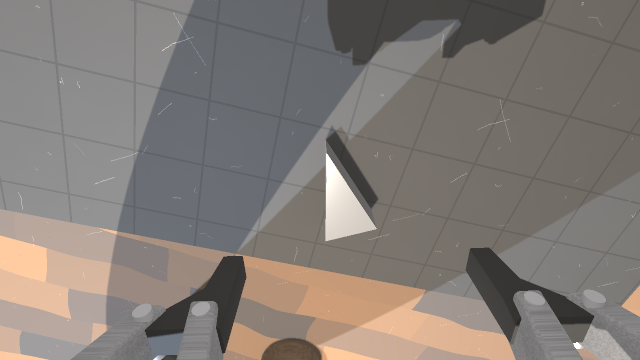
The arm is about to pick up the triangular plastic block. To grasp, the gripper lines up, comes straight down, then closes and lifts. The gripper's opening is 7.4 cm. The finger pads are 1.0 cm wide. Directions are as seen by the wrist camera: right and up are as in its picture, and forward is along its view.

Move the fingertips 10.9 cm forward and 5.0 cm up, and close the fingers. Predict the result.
It's held firmly, and lifts cleanly.
